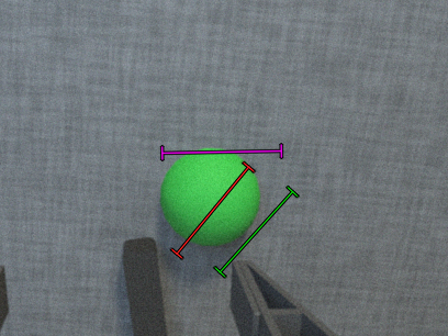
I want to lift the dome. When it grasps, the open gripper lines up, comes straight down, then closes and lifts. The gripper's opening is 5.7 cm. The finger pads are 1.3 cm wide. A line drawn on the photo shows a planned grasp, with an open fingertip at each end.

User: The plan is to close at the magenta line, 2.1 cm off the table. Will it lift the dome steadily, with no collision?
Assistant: No
